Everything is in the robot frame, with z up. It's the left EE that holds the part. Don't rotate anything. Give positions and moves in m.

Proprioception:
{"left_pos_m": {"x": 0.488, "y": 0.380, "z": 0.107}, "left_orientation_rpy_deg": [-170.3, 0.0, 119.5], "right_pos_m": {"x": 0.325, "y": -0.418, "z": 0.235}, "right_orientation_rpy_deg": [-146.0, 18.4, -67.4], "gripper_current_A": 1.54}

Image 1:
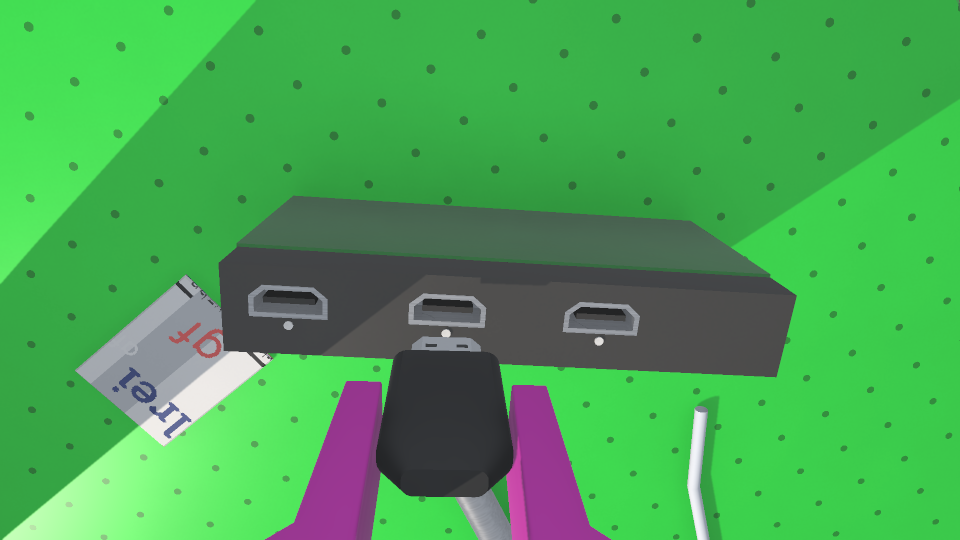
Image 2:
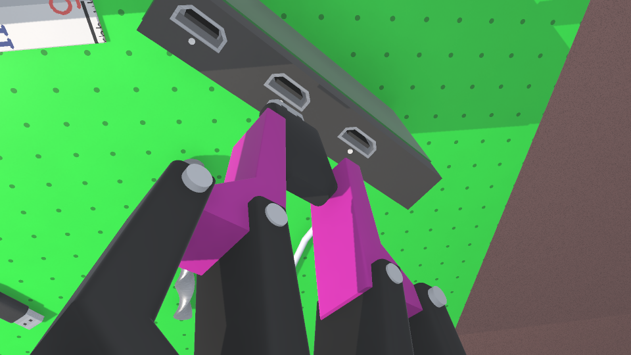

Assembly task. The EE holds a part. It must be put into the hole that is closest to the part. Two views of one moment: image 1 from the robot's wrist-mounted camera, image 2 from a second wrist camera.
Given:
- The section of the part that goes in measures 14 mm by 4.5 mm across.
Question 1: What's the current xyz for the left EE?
{"x": 0.488, "y": 0.380, "z": 0.107}
